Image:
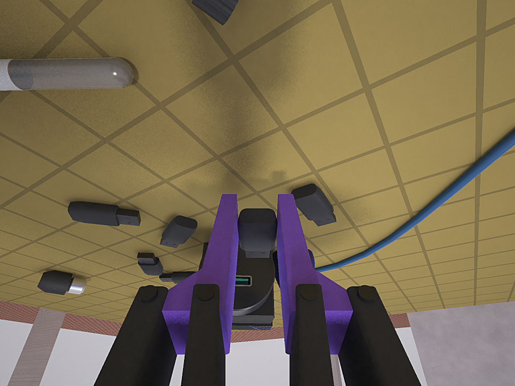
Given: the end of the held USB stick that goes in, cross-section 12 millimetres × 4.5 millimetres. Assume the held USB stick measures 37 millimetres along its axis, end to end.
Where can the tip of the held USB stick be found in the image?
(257, 253)

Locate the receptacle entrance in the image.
(240, 280)

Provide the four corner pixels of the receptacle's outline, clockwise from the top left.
(230, 276), (250, 277), (250, 285), (229, 284)

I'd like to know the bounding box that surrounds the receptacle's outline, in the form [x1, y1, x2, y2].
[229, 276, 250, 285]

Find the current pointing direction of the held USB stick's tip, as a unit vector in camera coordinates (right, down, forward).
[0.00, 0.58, 0.81]

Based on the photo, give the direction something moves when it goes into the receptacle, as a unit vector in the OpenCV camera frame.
[-0.08, 0.57, 0.82]

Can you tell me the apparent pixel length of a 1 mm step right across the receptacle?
1.6

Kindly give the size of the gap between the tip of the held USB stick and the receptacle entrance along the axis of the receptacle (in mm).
36.6

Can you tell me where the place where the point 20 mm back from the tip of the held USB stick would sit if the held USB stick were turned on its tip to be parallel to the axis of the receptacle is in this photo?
(261, 236)

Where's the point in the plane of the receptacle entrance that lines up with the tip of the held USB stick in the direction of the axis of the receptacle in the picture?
(252, 277)

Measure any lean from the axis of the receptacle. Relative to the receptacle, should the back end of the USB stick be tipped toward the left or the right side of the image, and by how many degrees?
Toward the right side, 4.7 degrees

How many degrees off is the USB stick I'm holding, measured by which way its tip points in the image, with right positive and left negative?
4.7°

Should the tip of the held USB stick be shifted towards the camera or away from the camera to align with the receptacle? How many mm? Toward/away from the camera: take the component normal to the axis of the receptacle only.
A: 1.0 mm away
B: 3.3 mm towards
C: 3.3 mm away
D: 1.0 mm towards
B

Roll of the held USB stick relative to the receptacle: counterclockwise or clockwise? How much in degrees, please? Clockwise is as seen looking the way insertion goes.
0.0°
